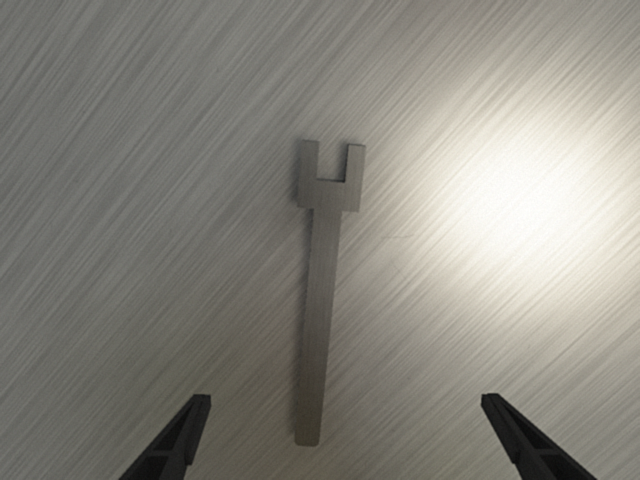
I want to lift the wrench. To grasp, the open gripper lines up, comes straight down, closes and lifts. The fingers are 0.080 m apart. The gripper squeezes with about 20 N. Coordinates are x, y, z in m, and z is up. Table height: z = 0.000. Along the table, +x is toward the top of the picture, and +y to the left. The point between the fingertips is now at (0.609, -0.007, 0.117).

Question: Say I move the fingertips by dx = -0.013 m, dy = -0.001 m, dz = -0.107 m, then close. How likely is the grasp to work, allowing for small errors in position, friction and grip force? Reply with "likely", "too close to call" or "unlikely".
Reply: unlikely

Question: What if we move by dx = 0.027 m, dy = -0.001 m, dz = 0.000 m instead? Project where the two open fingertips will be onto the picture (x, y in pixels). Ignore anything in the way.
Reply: (209, 316) and (491, 316)

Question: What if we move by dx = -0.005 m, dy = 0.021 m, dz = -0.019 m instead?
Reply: (158, 382) and (398, 381)

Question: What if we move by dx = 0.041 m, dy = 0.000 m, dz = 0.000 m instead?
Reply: (203, 269) and (492, 269)
